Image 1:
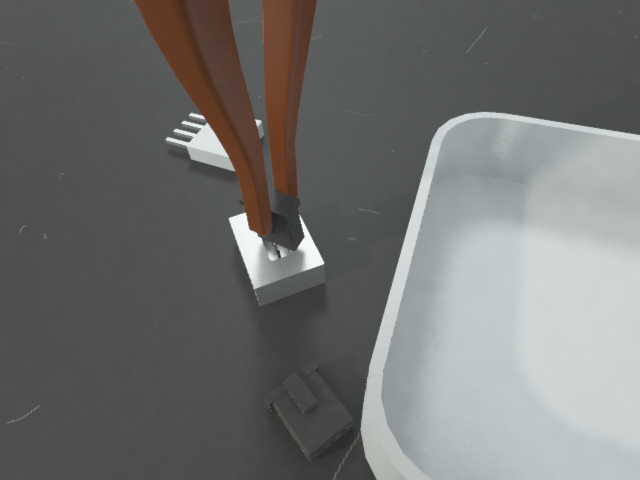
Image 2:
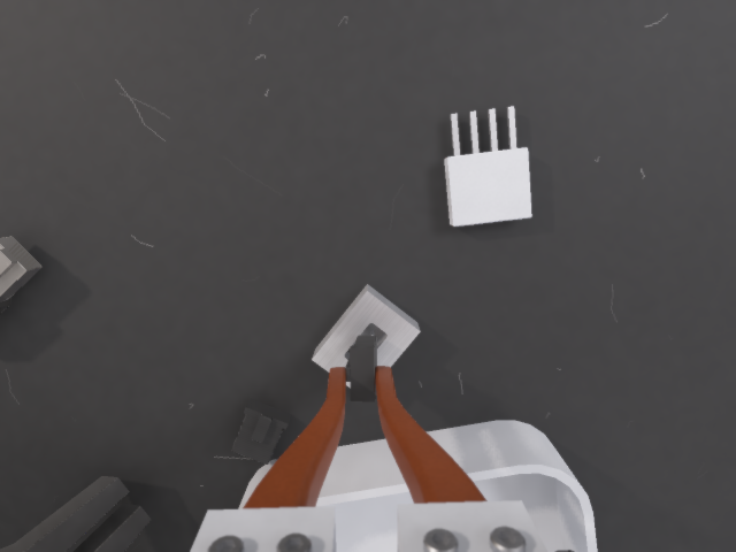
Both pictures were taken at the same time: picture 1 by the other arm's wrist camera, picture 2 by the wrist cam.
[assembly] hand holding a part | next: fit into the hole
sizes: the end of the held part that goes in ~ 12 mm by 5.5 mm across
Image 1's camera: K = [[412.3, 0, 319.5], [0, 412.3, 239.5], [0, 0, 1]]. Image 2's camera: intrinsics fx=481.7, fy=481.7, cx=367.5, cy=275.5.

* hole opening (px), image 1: (274, 239)
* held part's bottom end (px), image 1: (281, 236)
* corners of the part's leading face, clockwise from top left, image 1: (268, 222), (305, 236), (295, 252), (257, 237)
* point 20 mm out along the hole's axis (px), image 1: (263, 187)
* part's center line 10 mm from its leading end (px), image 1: (273, 213)
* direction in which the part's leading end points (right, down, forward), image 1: [0.12, 0.57, 0.81]
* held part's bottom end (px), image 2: (367, 356)
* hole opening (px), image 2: (365, 345)
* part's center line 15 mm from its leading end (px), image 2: (362, 374)
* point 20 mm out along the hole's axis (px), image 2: (364, 373)
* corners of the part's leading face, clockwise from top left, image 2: (357, 335), (377, 335), (377, 377), (357, 377)
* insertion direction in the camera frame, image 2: [0.01, -0.19, 0.98]
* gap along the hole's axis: 2.2 mm
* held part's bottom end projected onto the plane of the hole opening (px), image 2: (367, 353)
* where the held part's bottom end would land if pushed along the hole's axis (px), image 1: (282, 241)

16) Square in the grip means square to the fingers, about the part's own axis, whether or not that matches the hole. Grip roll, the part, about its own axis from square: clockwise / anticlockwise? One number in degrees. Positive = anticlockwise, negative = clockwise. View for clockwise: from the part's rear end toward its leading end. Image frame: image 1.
-0.2

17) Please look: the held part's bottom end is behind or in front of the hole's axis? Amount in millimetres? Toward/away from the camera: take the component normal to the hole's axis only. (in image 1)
in front, 1.2 mm

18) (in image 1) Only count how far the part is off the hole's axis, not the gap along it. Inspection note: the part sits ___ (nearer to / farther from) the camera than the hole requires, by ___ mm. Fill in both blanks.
Nearer to, 1.2 mm

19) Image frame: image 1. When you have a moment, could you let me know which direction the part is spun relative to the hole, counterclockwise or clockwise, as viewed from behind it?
Counterclockwise

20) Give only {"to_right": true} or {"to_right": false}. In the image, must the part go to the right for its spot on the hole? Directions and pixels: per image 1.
{"to_right": false}

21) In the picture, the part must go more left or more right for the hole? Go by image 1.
More left

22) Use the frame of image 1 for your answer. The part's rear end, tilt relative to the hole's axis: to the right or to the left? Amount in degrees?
left, 5.1°

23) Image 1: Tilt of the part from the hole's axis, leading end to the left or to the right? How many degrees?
right, 5.1°
